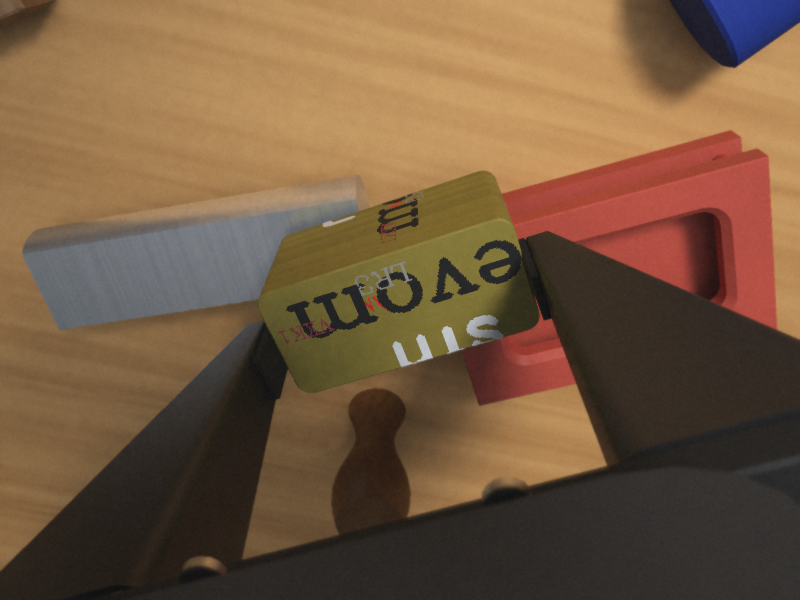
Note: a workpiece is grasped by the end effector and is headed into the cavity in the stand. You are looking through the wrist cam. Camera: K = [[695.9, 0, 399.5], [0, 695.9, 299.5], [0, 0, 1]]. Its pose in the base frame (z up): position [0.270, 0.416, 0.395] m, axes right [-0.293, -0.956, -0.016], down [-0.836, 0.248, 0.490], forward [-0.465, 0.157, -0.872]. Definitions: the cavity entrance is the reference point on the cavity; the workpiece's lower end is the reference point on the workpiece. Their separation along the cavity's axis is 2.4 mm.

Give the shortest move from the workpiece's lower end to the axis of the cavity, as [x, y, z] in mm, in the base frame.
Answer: [-27.7, -48.6, 0.0]
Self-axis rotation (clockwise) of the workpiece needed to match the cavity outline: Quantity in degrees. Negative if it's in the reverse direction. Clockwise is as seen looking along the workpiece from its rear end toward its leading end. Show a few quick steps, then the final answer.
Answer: Across its leading end, its midline runs from (298, 283) to (505, 217)
Matched to the cavity, that would run from (297, 279) to (506, 221)
So it's rolled about 2° anticlockwise
Answer: 2
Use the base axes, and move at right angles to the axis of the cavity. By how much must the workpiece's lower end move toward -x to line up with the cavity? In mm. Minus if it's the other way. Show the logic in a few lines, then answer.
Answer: Move to the right ≈ 48.5 mm, along [0.00, -1.00, 0.00]
Move away from the viewer ≈ 27.8 mm, along [-1.00, 0.00, 0.00]
x: 48.5 × 0.0 + 27.8 × -1.0 = -27.8 mm
Answer: 27.8
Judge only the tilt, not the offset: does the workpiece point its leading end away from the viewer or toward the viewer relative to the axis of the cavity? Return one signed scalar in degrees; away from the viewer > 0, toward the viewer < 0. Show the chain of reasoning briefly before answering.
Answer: Leading end at (399, 251)
30 mm back along its center line: (399, 309)
If it were straight, that would be at (397, 312)
The difference has a component of 2.8 px toward the viewer
At about 4.19 px/mm, that's 2.8 / 4.19 = 0.7 mm
Its rear end leans asin(0.7 / 30) = 1° that way, so its leading end points away from the viewer
Answer: 1
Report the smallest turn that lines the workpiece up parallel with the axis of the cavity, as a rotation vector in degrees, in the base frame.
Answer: [-1, -1, 0]
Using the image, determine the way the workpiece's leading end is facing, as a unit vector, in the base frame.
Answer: [-0.02, 0.02, -1.00]
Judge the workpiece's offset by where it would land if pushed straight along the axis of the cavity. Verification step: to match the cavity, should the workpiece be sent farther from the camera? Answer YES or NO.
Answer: YES
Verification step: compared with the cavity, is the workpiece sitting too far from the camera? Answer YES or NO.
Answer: NO
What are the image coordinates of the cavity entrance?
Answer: (611, 291)
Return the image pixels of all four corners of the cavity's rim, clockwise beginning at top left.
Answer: (488, 271), (722, 210), (730, 311), (513, 362)
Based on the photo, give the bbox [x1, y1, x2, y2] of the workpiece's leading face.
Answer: [278, 168, 519, 325]
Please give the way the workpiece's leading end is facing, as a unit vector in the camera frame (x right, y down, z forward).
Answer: [0.00, -0.47, 0.88]
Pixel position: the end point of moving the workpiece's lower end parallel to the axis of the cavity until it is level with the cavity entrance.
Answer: (399, 247)
